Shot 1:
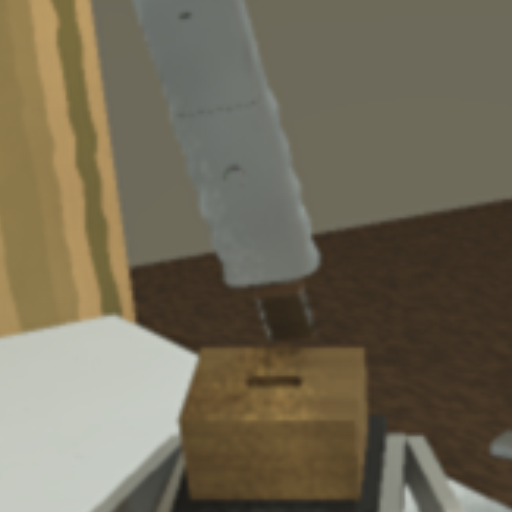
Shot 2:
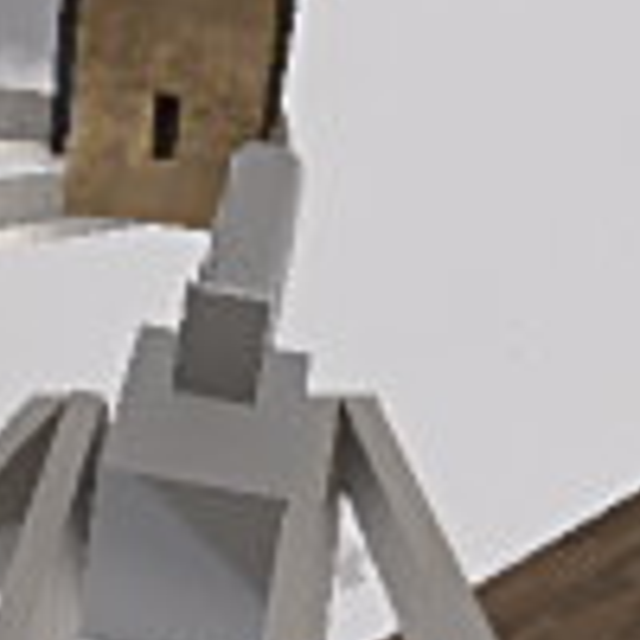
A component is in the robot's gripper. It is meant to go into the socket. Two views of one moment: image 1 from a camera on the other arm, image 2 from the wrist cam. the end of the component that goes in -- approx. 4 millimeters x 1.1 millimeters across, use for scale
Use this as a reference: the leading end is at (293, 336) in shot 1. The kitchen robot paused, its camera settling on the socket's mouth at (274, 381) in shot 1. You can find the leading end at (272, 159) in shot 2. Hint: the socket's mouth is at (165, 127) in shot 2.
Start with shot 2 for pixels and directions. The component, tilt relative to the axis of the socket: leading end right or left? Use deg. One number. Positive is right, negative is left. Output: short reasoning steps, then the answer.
Leading end at (272, 159)
30 mm back along its center line: (215, 415)
If it were straight, that would be at (258, 506)
The difference has a component of 50.6 px left
At about 20.93 px/mm, that's 50.6 / 20.93 = 2.4 mm
Its tail end leans asin(2.4 / 30) = 5° that way, so its leading end points right
=> +5
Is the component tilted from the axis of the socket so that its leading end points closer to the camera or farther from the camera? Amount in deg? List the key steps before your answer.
Leading end at (272, 159)
30 mm back along its center line: (215, 415)
If it were straight, that would be at (258, 506)
The difference has a component of 80.3 px closer to the camera
At about 15.71 px/mm, that's 80.3 / 15.71 = 5.1 mm
Its tail end leans asin(5.1 / 30) = 10° that way, so its leading end points farther from the camera
=> 10 deg farther
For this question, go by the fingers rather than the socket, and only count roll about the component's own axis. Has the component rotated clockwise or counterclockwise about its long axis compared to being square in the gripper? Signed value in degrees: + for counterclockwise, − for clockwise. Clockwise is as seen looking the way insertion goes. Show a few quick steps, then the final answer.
Across its leading end, its midline runs from (263, 157) to (281, 161)
Square in the fingers, that would run from (263, 159) to (281, 159)
So it's rolled about 11° clockwise
=> -11
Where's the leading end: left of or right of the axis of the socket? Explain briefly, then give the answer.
Leading end at (272, 159), socket at (165, 127)
Gap along the axis ≈ 0.5 mm
Pushed straight in, it lands at (273, 154)
Its miss has a component of 109.4 px right
Scale that way ≈ 17.38 px/mm
Offset = 109.4 / 17.38 = 6.3 mm
=> Right
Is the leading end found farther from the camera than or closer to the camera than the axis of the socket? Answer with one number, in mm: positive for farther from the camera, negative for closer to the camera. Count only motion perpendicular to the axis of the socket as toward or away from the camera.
+1.2
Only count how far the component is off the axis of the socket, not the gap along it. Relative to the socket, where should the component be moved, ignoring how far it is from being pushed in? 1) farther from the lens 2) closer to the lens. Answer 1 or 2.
2
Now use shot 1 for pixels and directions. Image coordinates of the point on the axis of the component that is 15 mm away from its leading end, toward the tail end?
(243, 174)
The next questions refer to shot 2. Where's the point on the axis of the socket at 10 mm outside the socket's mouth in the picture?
(154, 228)
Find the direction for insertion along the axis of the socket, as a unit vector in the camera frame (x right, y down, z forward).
[-0.03, -0.69, 0.72]
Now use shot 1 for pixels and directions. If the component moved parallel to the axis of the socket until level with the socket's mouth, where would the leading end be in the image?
(293, 341)
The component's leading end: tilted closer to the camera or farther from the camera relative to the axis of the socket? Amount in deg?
4 deg farther
